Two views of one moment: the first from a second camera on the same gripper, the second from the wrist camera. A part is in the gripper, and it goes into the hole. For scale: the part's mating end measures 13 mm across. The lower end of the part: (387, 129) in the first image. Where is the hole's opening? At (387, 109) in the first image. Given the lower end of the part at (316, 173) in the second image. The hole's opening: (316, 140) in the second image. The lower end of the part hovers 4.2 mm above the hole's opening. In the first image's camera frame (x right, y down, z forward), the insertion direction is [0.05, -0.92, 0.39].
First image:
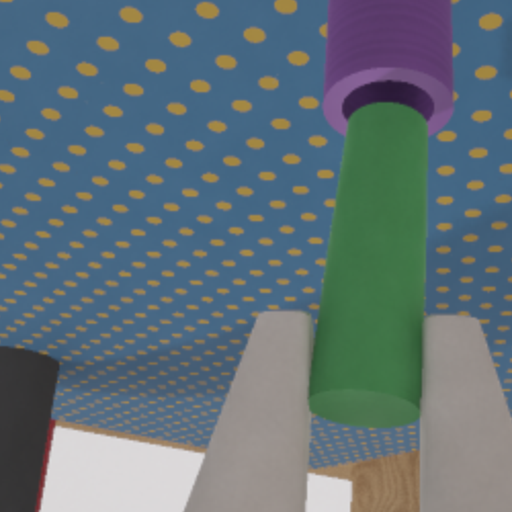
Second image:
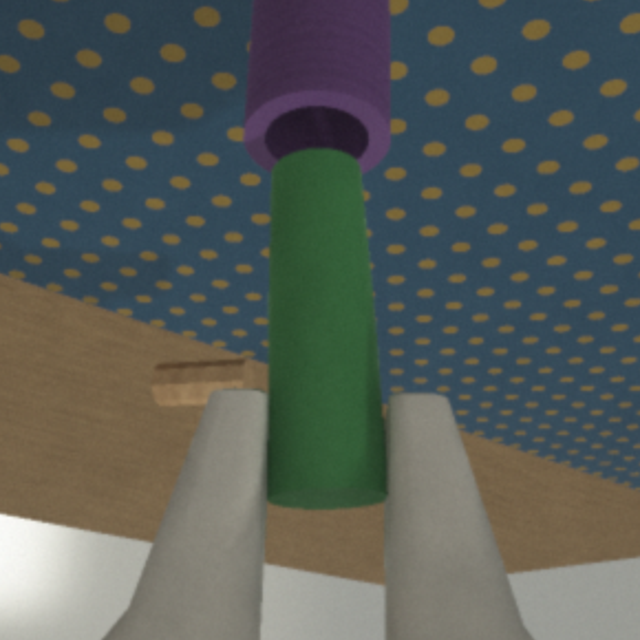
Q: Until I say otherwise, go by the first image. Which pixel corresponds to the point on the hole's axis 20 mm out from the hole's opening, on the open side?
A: (386, 231)
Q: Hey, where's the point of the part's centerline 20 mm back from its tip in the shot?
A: (376, 250)
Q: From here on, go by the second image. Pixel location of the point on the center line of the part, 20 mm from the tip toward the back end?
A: (321, 318)
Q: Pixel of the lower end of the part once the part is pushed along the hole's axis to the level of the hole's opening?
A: (316, 146)
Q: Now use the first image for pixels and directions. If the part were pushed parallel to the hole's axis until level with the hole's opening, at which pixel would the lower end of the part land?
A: (387, 104)
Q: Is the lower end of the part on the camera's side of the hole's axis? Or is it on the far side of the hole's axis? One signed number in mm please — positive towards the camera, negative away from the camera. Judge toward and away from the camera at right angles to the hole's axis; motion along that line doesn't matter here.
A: 1.2
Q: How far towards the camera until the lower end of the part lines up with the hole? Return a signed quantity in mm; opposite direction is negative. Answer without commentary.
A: -1.2
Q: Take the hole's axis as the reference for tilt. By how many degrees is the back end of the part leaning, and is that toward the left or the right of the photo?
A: 3°, toward the left.
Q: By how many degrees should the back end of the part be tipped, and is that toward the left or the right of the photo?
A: 3°, toward the right.
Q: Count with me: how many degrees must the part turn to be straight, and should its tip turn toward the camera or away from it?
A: 4 degrees, toward the camera.
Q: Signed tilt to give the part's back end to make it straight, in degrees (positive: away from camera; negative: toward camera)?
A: +4°
